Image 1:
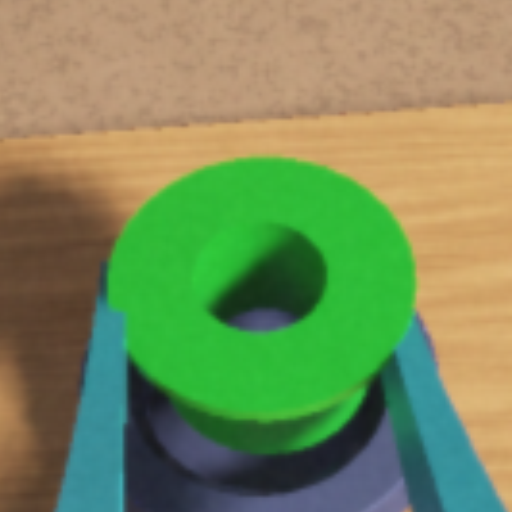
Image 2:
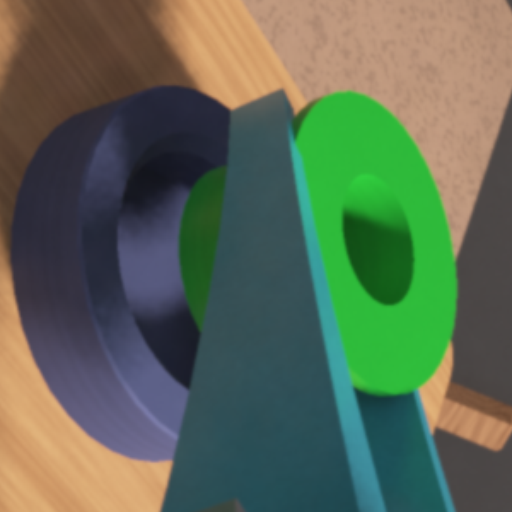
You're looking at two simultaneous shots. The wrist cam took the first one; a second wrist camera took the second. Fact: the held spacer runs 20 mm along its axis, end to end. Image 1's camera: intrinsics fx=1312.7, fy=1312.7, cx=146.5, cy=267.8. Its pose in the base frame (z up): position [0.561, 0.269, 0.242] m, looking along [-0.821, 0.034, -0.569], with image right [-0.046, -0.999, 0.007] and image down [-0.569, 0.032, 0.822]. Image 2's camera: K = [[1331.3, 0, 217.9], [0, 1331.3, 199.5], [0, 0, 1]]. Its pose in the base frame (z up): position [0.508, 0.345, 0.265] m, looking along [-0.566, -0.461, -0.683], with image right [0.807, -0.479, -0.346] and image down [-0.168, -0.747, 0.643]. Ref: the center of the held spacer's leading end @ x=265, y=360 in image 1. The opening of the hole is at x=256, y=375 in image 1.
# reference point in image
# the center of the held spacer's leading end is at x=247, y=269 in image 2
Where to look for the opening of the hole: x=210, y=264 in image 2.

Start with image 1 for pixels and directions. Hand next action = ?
It's lined up and straight, so push it straight in.
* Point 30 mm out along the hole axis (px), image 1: x=247, y=243
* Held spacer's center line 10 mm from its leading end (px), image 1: x=262, y=319
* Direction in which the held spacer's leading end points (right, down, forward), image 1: [0.10, 0.57, 0.82]
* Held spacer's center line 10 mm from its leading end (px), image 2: x=312, y=254
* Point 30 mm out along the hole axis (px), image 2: x=413, y=217
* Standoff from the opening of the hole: 5.6 mm
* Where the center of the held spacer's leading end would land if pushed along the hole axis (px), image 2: x=212, y=277
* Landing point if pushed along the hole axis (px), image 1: x=266, y=382
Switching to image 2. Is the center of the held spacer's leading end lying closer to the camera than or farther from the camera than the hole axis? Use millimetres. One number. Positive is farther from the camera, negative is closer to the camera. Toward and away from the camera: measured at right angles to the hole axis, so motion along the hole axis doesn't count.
-0.3
